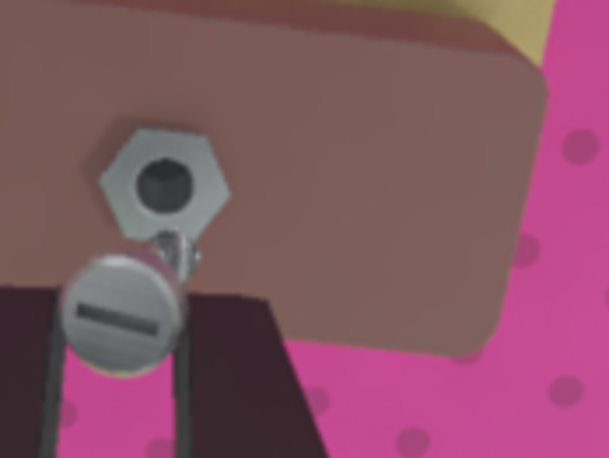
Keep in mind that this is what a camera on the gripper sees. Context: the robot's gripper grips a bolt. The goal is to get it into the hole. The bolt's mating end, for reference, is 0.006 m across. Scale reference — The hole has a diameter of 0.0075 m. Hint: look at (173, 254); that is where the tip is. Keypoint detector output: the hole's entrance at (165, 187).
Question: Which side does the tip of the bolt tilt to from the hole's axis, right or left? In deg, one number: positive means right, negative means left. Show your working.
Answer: Tip at (173, 254)
20 mm back along its center line: (131, 303)
If it were straight, that would be at (176, 327)
The difference has a component of 44.6 px left
At about 10.61 px/mm, that's 44.6 / 10.61 = 4.2 mm
Its back end leans asin(4.2 / 20) = 12° that way, so its tip points right
=> 12
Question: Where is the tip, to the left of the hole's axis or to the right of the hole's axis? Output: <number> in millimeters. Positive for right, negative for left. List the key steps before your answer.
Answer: Tip at (173, 254), hole at (165, 187)
Gap along the axis ≈ 25.8 mm
Pushed straight in, it lands at (169, 182)
Its miss has a component of 4.4 px right
Scale that way ≈ 8.08 px/mm
Offset = 4.4 / 8.08 = 0.5 mm
=> 0.5
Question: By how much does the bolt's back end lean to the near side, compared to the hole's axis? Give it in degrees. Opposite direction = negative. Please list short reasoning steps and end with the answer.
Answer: Tip at (173, 254)
20 mm back along its center line: (131, 303)
If it were straight, that would be at (176, 327)
The difference has a component of 23.7 px to the near side
At about 9.8 px/mm, that's 23.7 / 9.8 = 2.4 mm
Its back end leans asin(2.4 / 20) = 7° that way, so its tip points to the far side
=> 7
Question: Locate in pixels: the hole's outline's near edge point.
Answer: (163, 158)
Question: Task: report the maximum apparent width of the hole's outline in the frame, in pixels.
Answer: 60
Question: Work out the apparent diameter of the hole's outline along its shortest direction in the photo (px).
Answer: 57
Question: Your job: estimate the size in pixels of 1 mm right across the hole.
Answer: 8.1
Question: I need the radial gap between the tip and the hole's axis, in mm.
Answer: 0.9
